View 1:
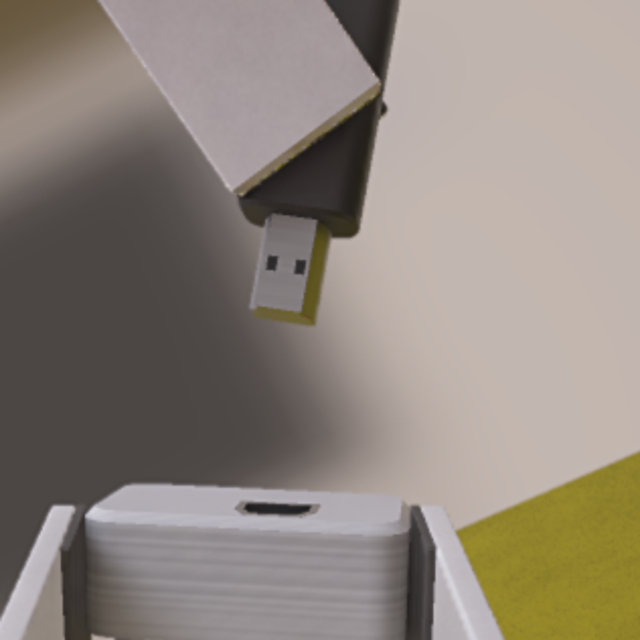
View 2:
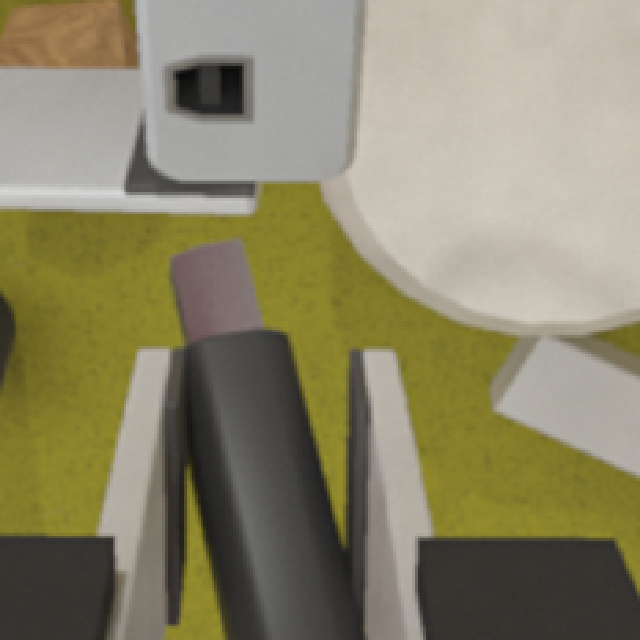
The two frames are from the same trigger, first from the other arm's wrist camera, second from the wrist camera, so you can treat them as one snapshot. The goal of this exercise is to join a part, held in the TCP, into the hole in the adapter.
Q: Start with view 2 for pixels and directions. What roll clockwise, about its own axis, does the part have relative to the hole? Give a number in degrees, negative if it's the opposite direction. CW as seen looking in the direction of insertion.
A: +1

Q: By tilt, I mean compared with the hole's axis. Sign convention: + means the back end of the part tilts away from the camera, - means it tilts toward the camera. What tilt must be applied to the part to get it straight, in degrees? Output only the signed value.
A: -7

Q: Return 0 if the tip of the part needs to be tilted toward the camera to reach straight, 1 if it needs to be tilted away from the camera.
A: 1

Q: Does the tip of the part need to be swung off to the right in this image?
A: Yes.
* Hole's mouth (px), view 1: [276, 509]
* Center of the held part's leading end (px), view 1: [281, 316]
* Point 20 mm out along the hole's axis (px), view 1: [280, 351]
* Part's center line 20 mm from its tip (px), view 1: [309, 160]
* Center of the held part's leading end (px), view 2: [205, 263]
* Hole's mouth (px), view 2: [209, 89]
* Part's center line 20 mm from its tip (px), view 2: [246, 438]
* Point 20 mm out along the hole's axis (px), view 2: [205, 231]
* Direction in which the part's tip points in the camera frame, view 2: [-0.22, -0.86, 0.46]
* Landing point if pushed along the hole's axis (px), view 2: [209, 89]
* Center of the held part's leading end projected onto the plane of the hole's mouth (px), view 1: [276, 509]
